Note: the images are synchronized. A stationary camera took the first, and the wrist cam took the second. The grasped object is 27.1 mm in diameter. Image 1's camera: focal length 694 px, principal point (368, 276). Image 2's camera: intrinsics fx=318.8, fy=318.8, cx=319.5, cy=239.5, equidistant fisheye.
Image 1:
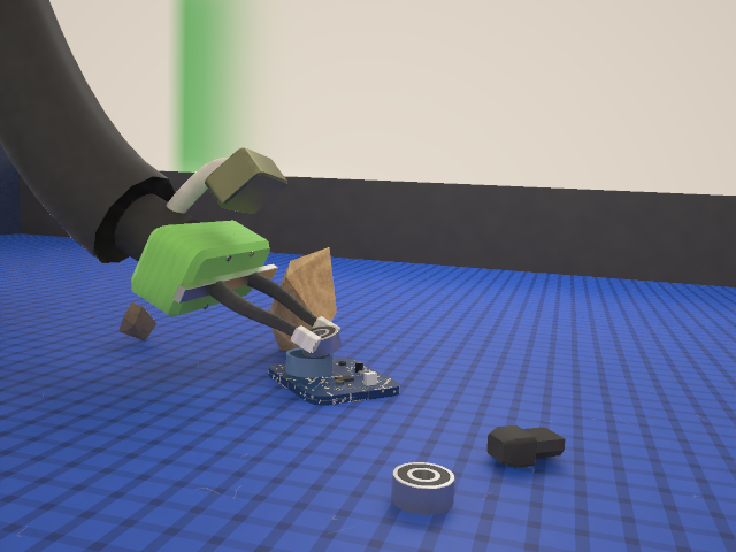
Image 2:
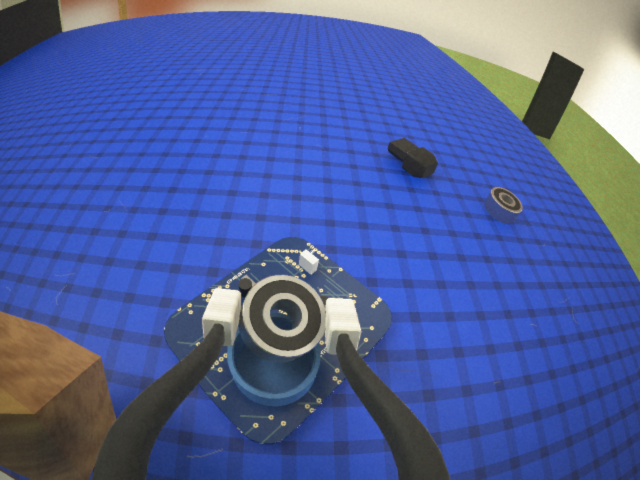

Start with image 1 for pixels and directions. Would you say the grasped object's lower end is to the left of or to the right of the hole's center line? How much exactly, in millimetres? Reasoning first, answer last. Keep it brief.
Leading end at (322, 348), hole at (309, 353)
Gap along the axis ≈ 4.4 mm
Pushed straight in, it lands at (322, 355)
Its miss has a component of 12.6 px to the right
Scale that way ≈ 1.47 px/mm
Offset = 12.6 / 1.47 = 8.6 mm
Answer: 8.6 mm right
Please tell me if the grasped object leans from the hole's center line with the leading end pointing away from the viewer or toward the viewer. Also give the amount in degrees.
8 degrees away
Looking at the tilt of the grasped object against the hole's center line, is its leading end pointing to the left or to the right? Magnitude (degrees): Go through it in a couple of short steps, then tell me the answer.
Leading end at (322, 348)
10 mm back along its center line: (319, 335)
If it were straight, that would be at (322, 334)
The difference has a component of 3.6 px to the left
At about 1.48 px/mm, that's 3.6 / 1.48 = 2.4 mm
Its top leans asin(2.4 / 10) = 14° that way, so its leading end points to the right
Answer: 14 degrees right
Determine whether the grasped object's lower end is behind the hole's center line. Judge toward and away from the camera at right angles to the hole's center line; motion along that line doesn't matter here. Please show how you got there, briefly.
Image 1: leading end at (322, 348), hole at (309, 353)
Image 2: leading end at (277, 323), hole at (273, 353)
Let g be the gap along the axis, d the offset away from image 1's camera, and s the offset to the right in image 1
s ≈ 8.5 mm
In image 1 it looks 3.2 mm out along the axis: 0.97 g + 0.24 d = 3.2
In image 2 it looks 1.2 mm across the axis (right is positive): -0.95 d - 0.3 s = 1.2
Solving: g = 4.3 mm, d = -3.9 mm
Answer: no
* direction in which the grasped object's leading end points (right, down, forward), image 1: [0.19, 0.94, 0.28]
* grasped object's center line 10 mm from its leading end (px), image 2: (284, 315)
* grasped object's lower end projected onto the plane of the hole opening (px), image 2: (277, 329)
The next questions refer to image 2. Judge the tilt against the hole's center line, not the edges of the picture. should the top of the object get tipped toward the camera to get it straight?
no
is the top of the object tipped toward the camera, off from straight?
yes
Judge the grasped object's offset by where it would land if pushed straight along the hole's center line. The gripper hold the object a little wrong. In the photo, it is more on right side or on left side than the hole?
Right side
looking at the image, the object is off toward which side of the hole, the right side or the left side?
the right side
